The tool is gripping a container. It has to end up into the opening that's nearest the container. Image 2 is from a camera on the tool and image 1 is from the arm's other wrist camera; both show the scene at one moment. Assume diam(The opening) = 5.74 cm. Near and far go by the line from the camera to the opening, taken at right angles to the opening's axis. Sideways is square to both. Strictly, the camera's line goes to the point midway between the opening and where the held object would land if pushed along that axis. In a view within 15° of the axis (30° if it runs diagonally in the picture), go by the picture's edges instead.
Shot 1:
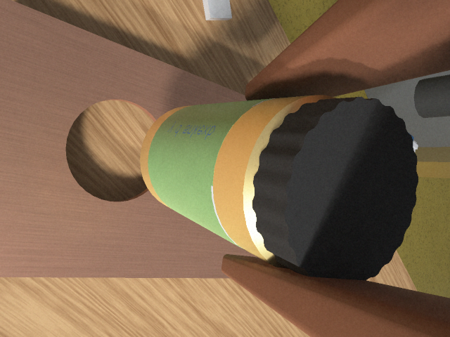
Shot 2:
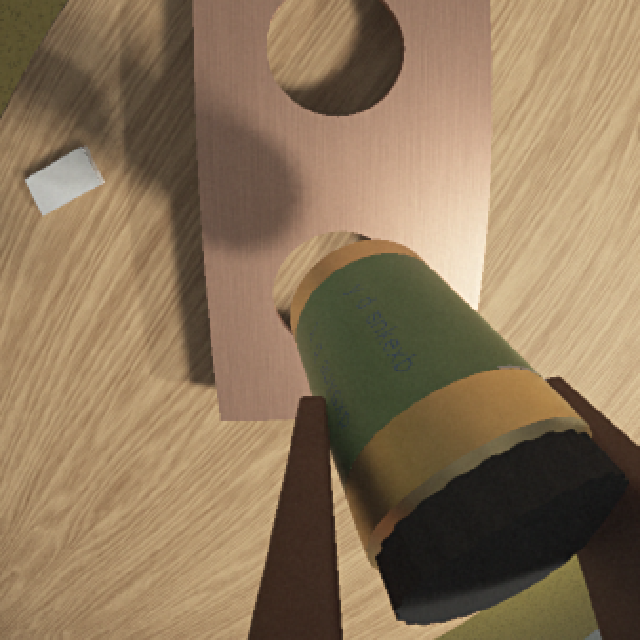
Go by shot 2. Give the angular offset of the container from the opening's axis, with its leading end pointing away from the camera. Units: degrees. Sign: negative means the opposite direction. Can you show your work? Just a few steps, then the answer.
If it were straight, the container would be seen about 29° from end-on
It's seen about 36° from end-on
Its rear end leans 36 - 29 = 7° away from the camera, so its leading end points towards the camera
Final answer: -7
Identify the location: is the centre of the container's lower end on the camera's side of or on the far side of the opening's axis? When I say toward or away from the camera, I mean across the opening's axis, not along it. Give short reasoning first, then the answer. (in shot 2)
Shot 2: leading end at (363, 306), opening at (337, 293)
Shot 1: leading end at (189, 158), opening at (120, 150)
Let g be the gap along the axis, d the offset away from shot 2's camera, and s the offset to the right in shot 2
s ≈ 6.8 mm
In shot 2 it looks 7.2 mm out along the axis: 0.44 g + 0.9 d - 0.03 s = 7.2
In shot 1 it looks 31.8 mm out along the axis: 0.35 g - 0.92 d + 0.16 s = 31.8
Solving: g = 47.9 mm, d = -15.2 mm
Final answer: camera's side
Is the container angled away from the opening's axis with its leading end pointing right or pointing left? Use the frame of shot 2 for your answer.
left
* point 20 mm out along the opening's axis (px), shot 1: (134, 150)
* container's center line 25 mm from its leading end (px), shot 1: (214, 164)
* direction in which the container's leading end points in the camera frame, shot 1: [-0.51, -0.11, 0.86]
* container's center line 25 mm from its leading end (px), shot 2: (389, 348)
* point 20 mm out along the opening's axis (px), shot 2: (345, 313)
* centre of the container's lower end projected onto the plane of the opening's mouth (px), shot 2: (339, 258)
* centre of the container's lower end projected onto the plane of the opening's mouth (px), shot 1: (147, 157)
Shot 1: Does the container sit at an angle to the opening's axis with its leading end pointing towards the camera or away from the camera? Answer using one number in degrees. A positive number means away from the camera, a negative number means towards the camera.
6
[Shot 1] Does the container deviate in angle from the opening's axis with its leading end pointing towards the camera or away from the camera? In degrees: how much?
6° away
